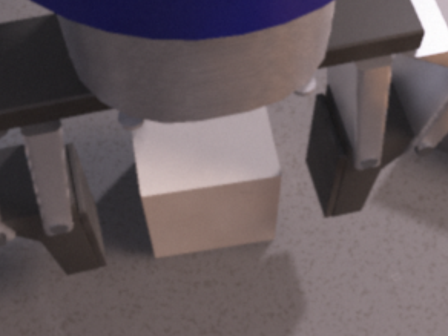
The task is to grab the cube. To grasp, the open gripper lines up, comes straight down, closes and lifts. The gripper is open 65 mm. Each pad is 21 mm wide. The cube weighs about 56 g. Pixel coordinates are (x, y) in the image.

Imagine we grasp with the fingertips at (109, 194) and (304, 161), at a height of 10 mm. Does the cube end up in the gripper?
Yes.
